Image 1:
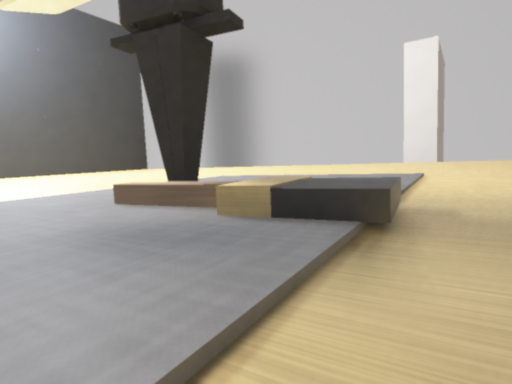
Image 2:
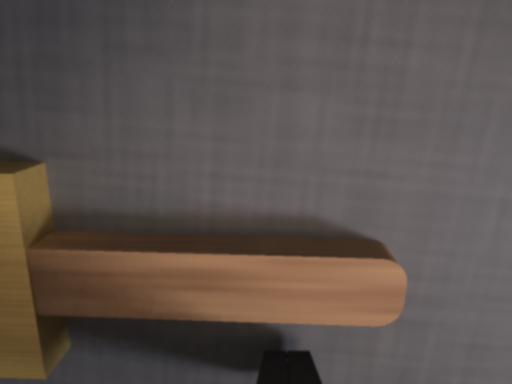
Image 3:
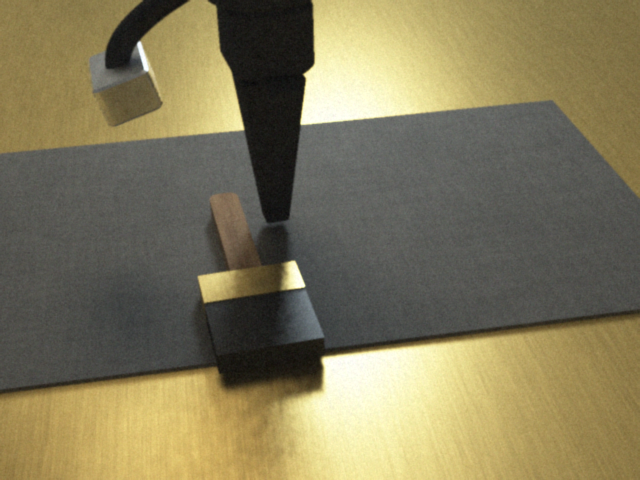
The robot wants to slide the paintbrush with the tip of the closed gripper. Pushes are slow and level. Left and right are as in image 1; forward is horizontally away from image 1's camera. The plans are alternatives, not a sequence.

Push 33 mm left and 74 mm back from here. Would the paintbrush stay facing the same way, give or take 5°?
No.

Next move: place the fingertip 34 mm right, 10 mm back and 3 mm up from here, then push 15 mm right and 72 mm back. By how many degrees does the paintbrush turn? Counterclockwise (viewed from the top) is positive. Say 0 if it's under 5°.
16

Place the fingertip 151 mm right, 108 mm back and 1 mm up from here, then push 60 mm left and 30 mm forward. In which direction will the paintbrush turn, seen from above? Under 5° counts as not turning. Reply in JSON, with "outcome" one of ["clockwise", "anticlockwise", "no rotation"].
{"outcome": "no rotation"}

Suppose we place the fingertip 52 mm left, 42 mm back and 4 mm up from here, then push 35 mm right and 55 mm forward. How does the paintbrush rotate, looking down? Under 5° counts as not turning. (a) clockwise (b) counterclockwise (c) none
a

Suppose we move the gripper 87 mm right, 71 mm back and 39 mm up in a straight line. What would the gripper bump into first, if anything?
Nothing

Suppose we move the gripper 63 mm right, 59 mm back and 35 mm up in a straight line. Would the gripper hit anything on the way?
No.
